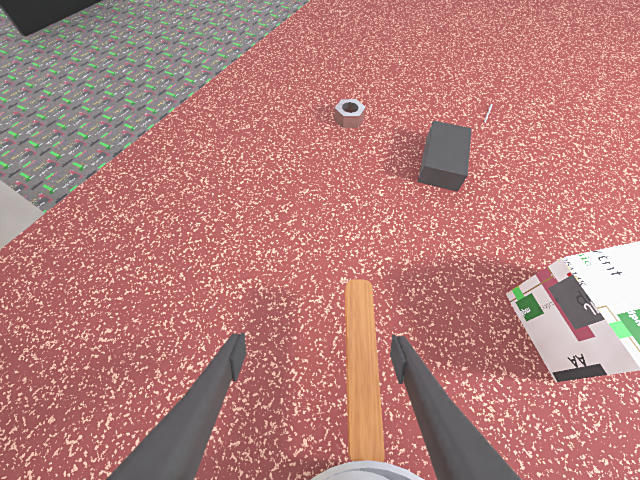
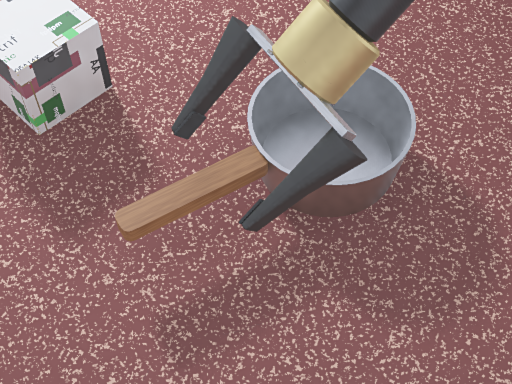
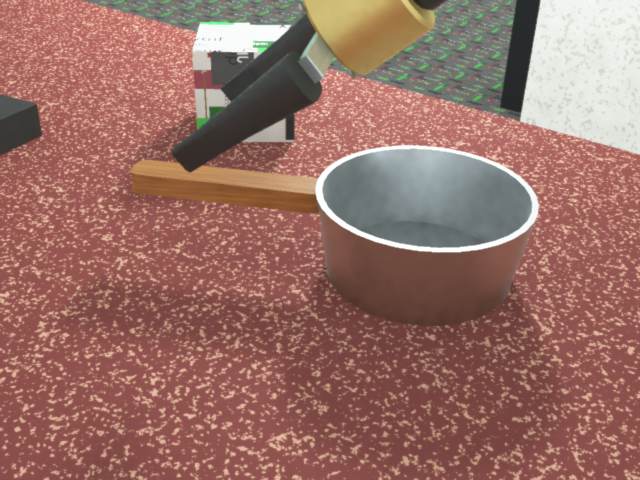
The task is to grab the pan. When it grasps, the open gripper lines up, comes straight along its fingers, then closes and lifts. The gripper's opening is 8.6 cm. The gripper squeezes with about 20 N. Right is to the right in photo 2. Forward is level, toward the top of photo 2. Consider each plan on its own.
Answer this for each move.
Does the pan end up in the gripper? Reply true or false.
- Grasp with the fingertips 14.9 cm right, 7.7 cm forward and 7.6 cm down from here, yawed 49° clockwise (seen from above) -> false
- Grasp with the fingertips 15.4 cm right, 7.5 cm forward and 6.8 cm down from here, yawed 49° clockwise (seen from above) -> false
